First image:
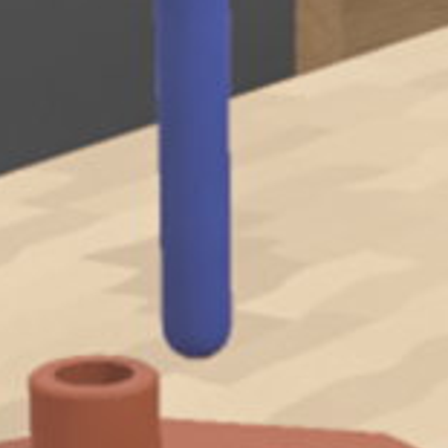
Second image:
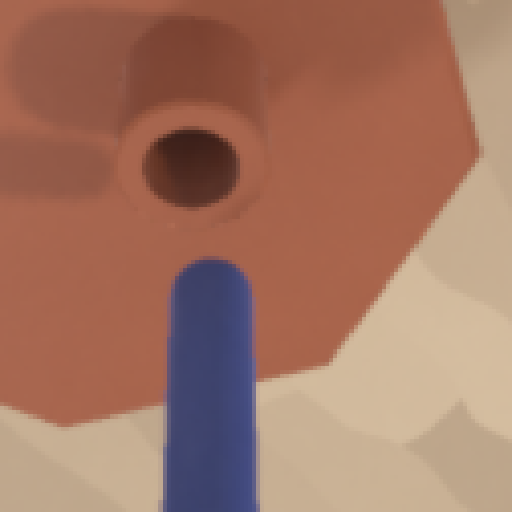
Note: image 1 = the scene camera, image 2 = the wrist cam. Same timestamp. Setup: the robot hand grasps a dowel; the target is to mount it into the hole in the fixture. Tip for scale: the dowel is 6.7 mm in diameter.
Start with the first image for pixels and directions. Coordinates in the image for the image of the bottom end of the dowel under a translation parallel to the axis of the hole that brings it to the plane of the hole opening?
[197, 359]

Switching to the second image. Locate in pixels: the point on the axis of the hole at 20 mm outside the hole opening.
[187, 339]

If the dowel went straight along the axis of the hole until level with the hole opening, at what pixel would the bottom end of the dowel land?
[211, 272]

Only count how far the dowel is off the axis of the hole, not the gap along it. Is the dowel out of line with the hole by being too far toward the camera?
No

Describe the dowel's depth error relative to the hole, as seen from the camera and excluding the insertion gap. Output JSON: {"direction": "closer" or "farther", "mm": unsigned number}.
{"direction": "farther", "mm": 10.2}

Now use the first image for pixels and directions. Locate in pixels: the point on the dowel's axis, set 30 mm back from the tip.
[192, 43]

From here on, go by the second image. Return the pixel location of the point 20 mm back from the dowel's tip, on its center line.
[210, 449]

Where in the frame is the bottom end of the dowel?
[211, 274]

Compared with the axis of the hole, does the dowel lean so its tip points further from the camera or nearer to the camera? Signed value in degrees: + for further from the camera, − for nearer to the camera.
0.0

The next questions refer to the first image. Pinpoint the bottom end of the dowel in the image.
[197, 358]

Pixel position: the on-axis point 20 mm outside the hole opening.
[88, 163]

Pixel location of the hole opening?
[93, 373]

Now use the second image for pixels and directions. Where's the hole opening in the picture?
[191, 169]

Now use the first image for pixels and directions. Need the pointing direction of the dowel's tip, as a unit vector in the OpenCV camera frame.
[0.00, 0.94, 0.33]

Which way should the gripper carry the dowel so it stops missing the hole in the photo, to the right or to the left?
It should carry it to the left.

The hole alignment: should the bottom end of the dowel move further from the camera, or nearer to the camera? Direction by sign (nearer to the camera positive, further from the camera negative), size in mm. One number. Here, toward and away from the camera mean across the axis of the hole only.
3.6
